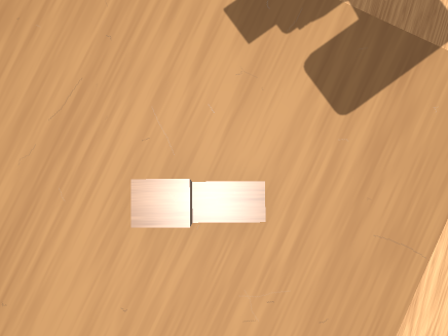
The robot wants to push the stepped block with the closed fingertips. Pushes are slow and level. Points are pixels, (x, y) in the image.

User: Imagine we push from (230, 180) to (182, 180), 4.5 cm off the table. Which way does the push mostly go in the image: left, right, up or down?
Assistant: left

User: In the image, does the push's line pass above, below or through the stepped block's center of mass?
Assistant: Above it

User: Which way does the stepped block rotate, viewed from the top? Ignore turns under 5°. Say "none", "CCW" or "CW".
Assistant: CCW
